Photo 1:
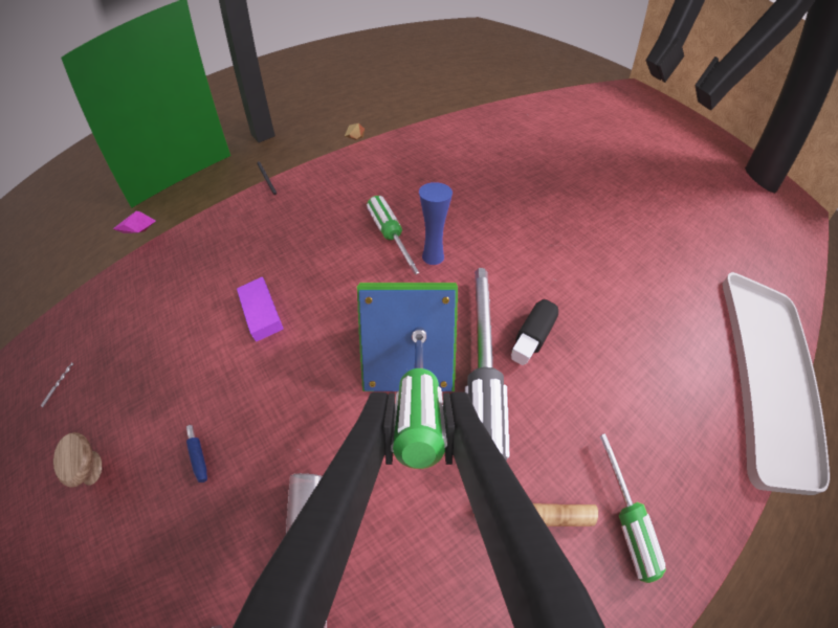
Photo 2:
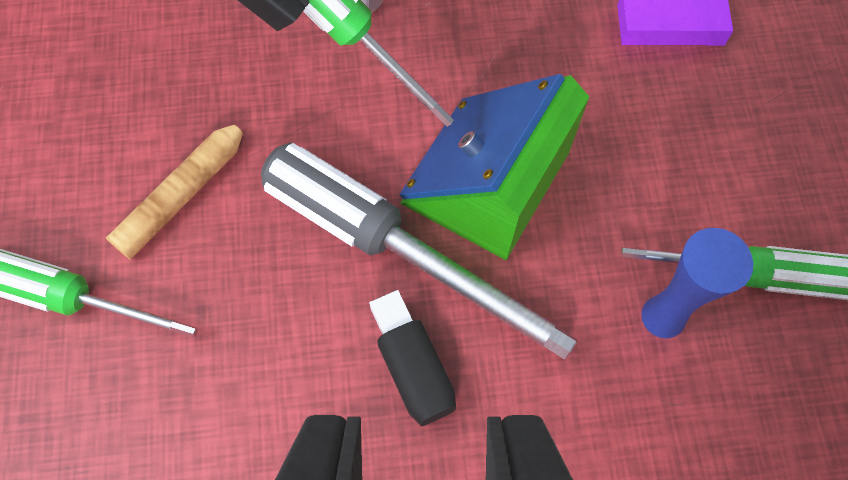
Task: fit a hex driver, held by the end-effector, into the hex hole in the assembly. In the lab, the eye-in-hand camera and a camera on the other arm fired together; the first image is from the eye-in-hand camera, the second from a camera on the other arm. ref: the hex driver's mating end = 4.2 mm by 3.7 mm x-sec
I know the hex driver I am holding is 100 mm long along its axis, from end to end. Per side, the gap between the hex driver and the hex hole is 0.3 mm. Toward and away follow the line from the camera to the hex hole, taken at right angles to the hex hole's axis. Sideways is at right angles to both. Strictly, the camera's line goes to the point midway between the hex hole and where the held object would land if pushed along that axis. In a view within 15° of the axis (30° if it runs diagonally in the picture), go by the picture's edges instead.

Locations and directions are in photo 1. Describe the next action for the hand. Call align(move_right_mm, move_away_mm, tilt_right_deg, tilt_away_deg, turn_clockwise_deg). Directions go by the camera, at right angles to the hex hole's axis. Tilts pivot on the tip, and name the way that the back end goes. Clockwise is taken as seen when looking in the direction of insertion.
align(0.1, -0.2, 0, 0, 0)
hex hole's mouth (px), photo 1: (419, 337)
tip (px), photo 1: (418, 343)
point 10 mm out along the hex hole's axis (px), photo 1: (419, 343)
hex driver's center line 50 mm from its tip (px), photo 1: (418, 384)
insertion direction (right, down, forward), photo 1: [0.00, -0.28, 0.96]
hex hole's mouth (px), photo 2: (465, 138)
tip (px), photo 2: (450, 123)
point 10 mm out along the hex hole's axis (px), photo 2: (448, 121)
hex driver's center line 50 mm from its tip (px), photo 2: (358, 31)
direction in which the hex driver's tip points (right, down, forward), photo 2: [0.67, 0.60, 0.43]
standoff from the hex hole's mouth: 9 mm
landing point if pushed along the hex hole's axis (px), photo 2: (465, 138)
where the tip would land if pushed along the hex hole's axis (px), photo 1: (418, 337)
